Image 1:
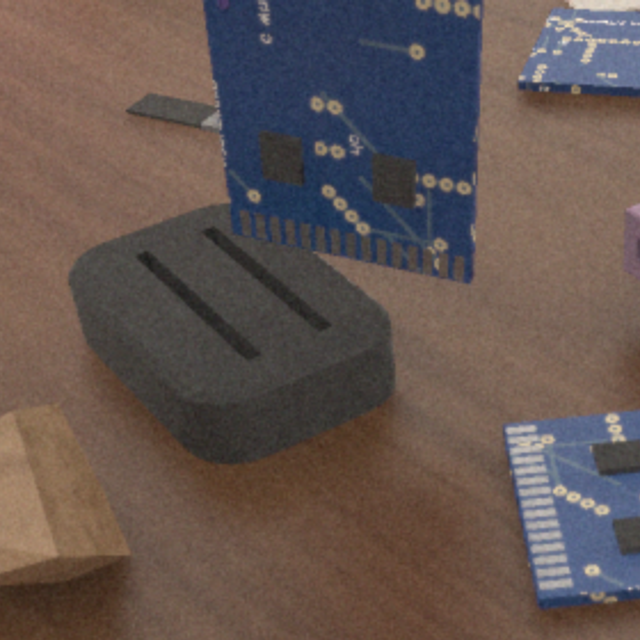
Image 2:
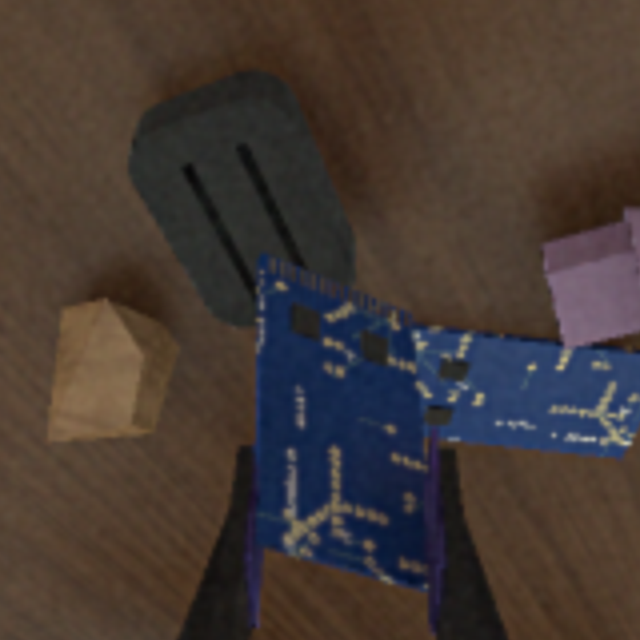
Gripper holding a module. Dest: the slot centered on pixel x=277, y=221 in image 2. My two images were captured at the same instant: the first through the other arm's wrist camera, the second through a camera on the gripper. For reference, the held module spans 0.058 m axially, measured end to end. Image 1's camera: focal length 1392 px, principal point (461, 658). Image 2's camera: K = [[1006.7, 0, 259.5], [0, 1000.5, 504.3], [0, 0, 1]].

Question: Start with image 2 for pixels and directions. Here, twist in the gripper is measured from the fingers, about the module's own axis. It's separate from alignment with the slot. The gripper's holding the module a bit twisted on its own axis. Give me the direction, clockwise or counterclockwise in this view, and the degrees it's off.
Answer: Clockwise, 32°

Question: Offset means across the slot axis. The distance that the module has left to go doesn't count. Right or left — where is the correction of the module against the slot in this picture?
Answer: Left

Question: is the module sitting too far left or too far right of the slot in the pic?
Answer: too far right

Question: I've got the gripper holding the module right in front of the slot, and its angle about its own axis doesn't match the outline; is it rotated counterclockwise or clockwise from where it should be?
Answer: It's rotated 38° counterclockwise from where it should be.

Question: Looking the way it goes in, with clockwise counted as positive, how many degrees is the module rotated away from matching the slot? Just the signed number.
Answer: -38

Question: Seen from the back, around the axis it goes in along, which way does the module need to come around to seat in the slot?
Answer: Clockwise

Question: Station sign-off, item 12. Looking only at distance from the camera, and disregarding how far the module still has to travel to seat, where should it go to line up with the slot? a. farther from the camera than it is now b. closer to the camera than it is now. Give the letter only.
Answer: b

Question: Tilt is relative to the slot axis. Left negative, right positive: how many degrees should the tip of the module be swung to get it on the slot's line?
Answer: 2°

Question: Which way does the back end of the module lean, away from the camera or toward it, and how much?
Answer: Away from the camera, 7 degrees.

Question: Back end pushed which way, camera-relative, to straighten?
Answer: Toward the camera.

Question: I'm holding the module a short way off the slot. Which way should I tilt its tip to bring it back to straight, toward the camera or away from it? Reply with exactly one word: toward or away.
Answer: away
